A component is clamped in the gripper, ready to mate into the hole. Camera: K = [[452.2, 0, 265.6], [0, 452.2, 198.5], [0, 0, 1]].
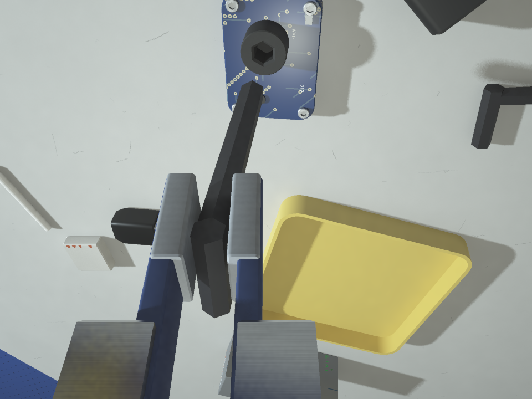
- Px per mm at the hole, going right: 2.2
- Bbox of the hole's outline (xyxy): [253, 43, 272, 63]
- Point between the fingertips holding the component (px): (217, 198)
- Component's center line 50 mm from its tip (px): (230, 169)
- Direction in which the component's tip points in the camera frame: [0.12, -0.67, 0.73]
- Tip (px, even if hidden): (252, 90)
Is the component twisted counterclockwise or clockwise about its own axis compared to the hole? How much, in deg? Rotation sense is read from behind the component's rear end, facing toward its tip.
0 degrees
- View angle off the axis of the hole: 26 degrees
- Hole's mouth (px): (263, 54)
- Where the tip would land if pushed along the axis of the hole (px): (263, 54)
